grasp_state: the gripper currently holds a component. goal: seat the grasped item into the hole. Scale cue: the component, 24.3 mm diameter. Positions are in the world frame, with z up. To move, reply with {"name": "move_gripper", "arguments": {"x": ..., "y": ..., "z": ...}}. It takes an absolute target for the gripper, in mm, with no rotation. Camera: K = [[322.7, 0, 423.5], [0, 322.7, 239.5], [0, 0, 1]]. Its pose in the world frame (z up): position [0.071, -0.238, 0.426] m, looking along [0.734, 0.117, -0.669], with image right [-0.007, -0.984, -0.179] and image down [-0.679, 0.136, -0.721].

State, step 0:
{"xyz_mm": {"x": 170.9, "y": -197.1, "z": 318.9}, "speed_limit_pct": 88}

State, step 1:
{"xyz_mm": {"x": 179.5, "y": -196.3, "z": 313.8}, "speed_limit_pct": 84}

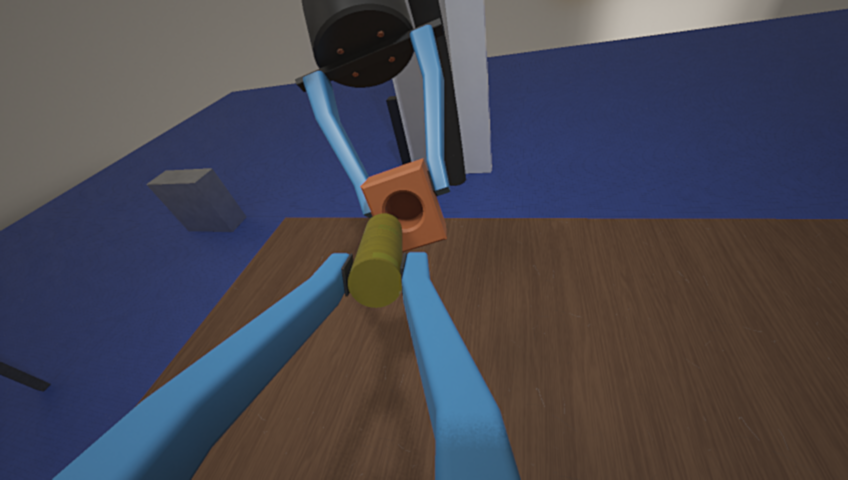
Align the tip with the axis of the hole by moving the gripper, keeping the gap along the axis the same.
{"name": "move_gripper", "arguments": {"x": 183.1, "y": -211.0, "z": 322.6}}
